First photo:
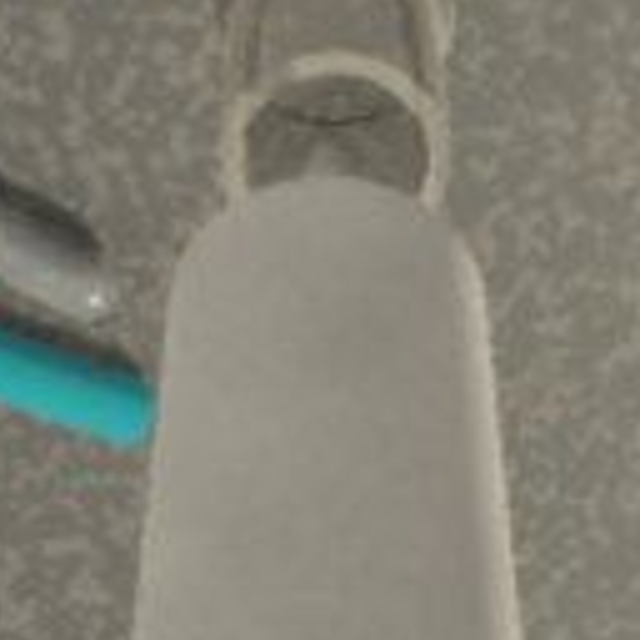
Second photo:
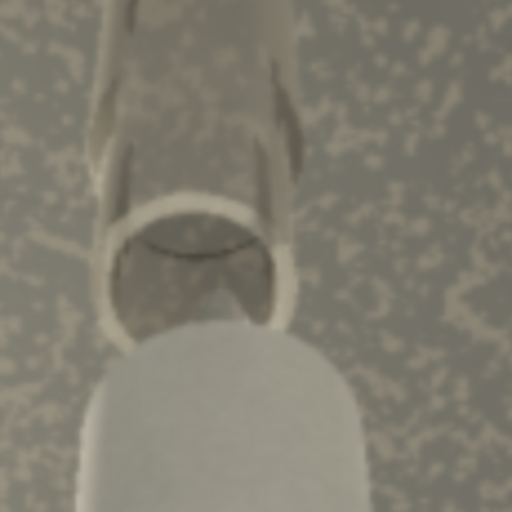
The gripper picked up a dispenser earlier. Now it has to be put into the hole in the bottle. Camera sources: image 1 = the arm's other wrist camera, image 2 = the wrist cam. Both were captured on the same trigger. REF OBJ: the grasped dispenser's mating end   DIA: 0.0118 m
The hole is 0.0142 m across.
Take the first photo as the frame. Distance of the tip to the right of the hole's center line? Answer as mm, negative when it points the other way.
-0.5
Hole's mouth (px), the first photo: (334, 160)
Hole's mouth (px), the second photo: (194, 289)
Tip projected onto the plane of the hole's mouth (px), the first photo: (327, 131)
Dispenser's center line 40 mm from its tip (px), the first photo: (326, 498)
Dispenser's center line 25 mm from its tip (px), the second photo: (223, 474)
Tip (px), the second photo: (221, 301)
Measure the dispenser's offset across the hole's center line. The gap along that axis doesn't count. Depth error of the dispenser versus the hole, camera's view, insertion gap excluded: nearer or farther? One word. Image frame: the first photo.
nearer
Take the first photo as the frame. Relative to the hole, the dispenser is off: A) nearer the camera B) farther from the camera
A
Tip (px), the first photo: (327, 155)
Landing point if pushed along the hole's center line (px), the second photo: (221, 280)
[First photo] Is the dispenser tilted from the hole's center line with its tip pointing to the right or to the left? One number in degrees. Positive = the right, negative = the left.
0.0
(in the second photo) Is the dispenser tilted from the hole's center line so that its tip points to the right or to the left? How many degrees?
0.0°
